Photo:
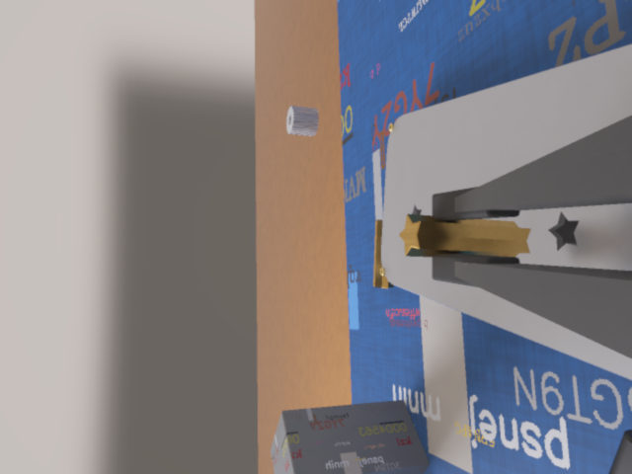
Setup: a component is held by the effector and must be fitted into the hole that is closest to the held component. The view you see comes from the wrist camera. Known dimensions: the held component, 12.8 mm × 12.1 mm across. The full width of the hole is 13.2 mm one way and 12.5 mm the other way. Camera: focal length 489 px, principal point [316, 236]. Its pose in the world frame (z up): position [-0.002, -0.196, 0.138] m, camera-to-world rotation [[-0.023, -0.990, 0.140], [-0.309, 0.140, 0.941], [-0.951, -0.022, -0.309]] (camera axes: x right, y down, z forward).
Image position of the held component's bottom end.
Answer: [518, 240]
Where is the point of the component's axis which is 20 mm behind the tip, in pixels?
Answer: [468, 238]
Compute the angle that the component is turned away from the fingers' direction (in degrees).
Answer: 85°
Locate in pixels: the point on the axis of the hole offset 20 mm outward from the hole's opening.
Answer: [512, 230]
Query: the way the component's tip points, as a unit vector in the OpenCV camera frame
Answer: [0.93, 0.05, 0.35]
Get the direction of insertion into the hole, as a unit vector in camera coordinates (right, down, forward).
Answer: [0.95, 0.02, 0.31]
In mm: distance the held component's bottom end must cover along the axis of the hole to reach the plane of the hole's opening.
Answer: 11.7 mm
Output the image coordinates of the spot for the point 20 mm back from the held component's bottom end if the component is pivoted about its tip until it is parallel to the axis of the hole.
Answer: [466, 239]
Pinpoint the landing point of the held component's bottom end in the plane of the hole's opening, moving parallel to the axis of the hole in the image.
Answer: [547, 241]
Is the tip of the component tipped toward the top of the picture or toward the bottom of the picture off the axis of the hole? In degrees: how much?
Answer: Down, 1°
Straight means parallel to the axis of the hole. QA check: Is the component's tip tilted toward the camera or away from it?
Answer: The tip is tilted 3° away from the camera.
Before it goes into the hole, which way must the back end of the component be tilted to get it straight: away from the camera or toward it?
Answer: The back end must be tilted 3° away from the camera.
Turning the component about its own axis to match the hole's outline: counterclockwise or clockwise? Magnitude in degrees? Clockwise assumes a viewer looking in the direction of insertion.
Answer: Clockwise, 5°
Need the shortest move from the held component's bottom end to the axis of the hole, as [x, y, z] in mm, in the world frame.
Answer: [2.2, -7.2, 0.0]
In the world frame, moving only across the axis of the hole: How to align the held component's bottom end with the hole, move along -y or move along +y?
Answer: -y
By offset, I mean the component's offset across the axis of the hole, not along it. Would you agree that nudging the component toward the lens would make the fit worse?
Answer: No
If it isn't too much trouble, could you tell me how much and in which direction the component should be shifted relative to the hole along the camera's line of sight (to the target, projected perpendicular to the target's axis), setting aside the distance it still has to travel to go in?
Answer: 6.8 mm toward the camera
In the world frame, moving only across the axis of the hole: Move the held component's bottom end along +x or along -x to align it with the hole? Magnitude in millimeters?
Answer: +x, 2.2 mm
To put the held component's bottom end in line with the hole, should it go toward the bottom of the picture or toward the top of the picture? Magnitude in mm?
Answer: Up, 3.4 mm
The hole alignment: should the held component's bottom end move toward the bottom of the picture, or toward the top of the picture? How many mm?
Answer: Up, 3.4 mm
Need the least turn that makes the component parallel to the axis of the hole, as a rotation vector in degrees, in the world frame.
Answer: [-3, -1, 0]
